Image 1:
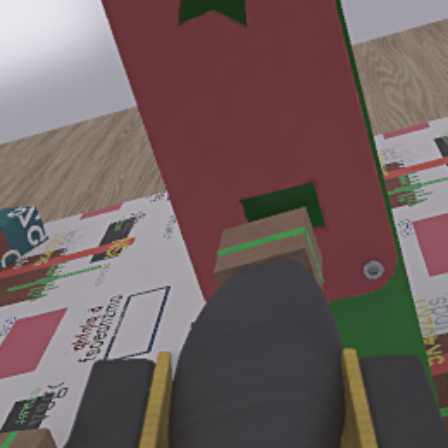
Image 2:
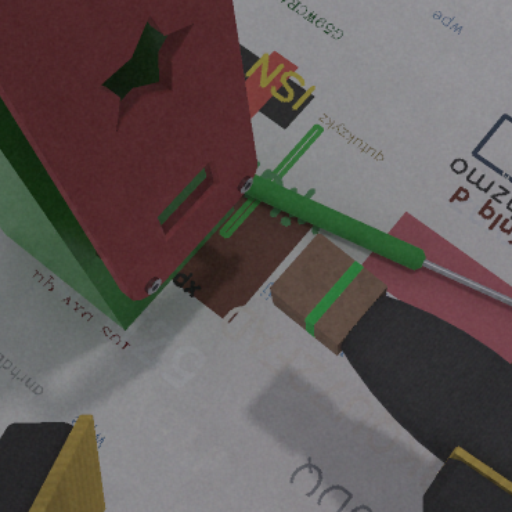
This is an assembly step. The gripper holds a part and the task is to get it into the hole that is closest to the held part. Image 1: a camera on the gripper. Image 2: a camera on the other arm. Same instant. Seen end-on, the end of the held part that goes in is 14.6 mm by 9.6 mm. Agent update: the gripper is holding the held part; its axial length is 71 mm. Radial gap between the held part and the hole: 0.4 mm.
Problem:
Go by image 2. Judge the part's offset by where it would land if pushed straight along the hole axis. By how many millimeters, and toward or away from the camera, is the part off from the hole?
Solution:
5.5 mm toward the camera.

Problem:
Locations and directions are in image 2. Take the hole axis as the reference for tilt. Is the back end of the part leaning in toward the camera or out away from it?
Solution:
away

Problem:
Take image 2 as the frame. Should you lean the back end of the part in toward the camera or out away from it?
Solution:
toward

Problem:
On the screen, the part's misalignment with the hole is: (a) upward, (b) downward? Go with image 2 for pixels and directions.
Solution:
(a) upward
